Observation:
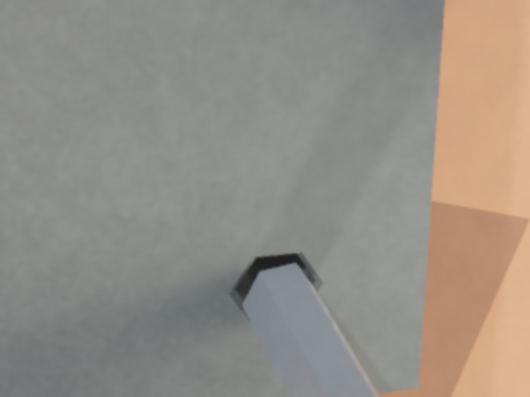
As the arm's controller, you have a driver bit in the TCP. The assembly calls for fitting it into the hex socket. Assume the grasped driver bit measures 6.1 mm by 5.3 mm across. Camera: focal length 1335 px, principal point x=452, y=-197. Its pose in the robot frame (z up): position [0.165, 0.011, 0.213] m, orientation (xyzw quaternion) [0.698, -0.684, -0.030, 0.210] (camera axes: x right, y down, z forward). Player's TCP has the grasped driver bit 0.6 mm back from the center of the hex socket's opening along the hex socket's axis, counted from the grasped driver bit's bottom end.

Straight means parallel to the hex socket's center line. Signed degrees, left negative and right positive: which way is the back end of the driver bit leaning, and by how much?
+11°
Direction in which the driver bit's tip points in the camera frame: [-0.42, -0.23, 0.88]
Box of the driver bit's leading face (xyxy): [243, 261, 310, 324]
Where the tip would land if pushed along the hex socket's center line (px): x=276, y=288
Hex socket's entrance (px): x=276, y=288
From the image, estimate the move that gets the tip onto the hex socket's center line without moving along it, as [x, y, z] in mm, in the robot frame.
[0.0, 0.0, 0.0]
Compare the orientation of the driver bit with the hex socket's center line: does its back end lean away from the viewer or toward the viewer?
Toward
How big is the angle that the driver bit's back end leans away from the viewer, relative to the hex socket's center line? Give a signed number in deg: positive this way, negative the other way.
-4
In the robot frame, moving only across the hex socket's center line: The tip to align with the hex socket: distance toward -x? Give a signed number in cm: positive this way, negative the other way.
0.0
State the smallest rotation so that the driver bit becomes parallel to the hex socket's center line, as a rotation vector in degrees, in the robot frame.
[-10, -6, 0]
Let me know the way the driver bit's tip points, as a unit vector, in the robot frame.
[-0.10, 0.18, -0.98]
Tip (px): x=277, y=293
